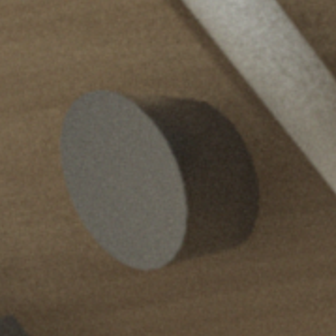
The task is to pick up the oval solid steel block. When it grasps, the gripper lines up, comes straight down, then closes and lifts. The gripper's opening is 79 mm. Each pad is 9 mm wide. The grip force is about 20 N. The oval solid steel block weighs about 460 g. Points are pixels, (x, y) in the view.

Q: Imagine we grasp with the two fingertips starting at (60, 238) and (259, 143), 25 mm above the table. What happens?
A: It's held firmly, and lifts cleanly.
